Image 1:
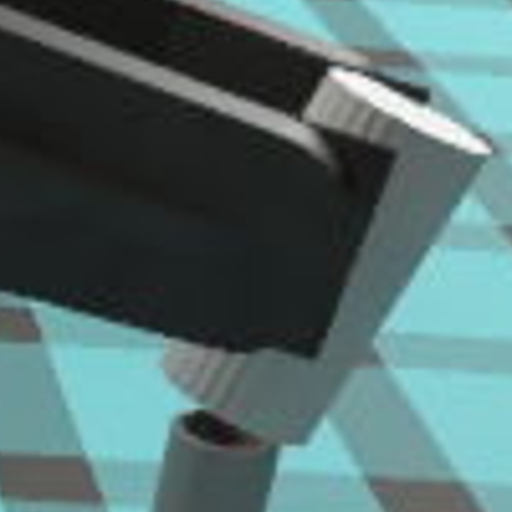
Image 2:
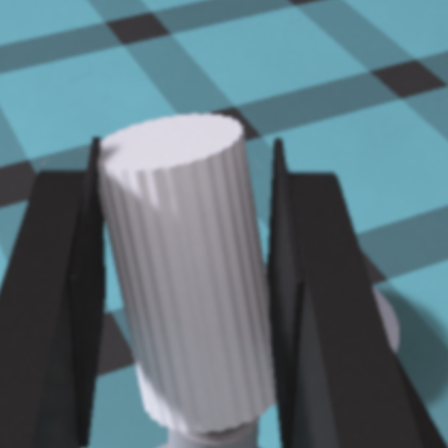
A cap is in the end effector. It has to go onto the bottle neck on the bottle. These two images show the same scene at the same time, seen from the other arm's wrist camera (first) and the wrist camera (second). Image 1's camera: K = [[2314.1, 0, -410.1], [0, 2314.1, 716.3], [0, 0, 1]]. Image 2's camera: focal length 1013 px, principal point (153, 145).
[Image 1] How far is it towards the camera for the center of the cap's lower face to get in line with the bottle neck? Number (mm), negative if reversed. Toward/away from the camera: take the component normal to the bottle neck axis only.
0.1

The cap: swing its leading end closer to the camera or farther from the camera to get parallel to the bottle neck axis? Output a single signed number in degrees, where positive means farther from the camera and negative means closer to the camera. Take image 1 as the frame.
8

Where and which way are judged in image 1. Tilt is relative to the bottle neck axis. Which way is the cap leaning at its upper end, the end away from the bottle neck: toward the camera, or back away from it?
Back away from it

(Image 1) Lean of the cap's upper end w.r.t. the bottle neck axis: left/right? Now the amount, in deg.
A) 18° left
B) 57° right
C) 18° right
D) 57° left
C

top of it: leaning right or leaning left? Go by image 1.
right
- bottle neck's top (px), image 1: (227, 428)
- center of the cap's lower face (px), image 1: (233, 401)
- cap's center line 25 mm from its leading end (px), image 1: (385, 151)
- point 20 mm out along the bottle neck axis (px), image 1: (277, 219)
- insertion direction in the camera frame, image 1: [-0.07, 0.84, 0.54]
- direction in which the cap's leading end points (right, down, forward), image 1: [-0.39, 0.79, 0.47]
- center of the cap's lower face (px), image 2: (213, 389)
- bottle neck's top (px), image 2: (214, 405)
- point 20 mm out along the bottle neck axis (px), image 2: (217, 270)
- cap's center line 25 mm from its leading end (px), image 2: (173, 175)
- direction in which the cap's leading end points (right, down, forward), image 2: [0.18, 0.93, 0.32]
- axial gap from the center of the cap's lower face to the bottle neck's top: 2.7 mm
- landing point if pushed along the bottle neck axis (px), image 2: (212, 405)
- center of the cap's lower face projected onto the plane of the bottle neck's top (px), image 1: (226, 427)

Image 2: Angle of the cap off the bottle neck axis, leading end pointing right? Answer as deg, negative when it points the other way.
10

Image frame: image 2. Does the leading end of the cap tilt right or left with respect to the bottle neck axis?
right
